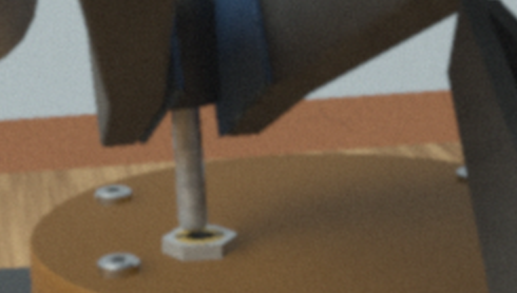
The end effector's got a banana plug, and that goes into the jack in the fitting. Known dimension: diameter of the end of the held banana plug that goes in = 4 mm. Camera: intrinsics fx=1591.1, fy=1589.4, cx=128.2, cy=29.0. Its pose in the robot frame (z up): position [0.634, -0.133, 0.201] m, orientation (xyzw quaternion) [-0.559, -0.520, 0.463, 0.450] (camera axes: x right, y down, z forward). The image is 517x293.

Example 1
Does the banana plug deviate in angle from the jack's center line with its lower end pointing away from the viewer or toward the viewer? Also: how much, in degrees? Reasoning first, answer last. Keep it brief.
If it were straight, the banana plug would be seen about 73° from end-on
It's seen about 72° from end-on
Its top leans 73 - 72 = 1° toward the viewer, so its lower end points away from the viewer
Answer: away, 1°
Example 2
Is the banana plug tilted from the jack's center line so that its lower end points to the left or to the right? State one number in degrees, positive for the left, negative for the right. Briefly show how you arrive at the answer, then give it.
Lower end at (194, 228)
30 mm back along its center line: (178, 13)
If it were straight, that would be at (184, 12)
The difference has a component of 6.3 px to the left
At about 7.48 px/mm, that's 6.3 / 7.48 = 0.8 mm
Its top leans asin(0.8 / 30) = 2° that way, so its lower end points to the right
Answer: -2
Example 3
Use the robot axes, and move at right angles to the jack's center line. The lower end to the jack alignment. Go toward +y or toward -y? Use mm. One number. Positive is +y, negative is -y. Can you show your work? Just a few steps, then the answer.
Move to the right ≈ 0.7 mm, along [0.06, 1.00, 0.00]
Move away from the viewer ≈ 0.9 mm, along [-1.00, 0.06, 0.00]
y: 0.7 × 1.0 + 0.9 × 0.06 = 0.8 mm
Answer: +0.8
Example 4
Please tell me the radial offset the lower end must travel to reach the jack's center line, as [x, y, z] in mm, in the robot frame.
[-0.9, 0.8, 0.0]
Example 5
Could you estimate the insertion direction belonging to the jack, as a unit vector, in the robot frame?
[0.00, 0.00, -1.00]
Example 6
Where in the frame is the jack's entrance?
(199, 235)
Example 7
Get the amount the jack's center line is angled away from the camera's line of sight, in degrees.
73°
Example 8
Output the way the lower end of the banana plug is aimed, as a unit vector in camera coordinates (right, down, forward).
[0.08, 0.98, 0.19]
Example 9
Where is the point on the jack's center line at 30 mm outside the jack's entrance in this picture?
(190, 21)
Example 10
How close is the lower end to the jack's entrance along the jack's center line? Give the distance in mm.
1.4 mm
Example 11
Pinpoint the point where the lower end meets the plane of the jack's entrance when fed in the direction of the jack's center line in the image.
(194, 238)
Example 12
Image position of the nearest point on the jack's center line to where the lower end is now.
(199, 226)
